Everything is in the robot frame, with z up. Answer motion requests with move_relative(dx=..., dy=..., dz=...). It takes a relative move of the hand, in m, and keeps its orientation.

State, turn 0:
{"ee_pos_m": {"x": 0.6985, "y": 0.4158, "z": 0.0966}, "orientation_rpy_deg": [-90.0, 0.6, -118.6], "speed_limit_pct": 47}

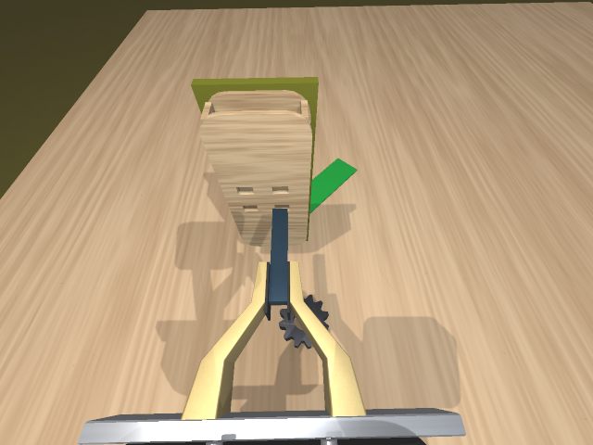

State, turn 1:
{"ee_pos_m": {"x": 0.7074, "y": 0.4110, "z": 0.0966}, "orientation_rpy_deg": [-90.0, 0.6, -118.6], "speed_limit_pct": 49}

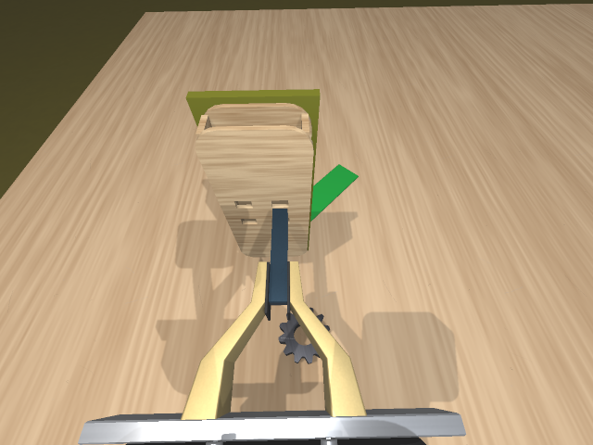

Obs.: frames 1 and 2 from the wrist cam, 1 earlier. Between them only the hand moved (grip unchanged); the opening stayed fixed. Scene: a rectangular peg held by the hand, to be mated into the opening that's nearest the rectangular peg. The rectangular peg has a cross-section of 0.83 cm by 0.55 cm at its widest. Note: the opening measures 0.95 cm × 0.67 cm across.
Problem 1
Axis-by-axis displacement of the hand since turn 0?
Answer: {"x": 0.0089, "y": -0.0048, "z": 0.0000}
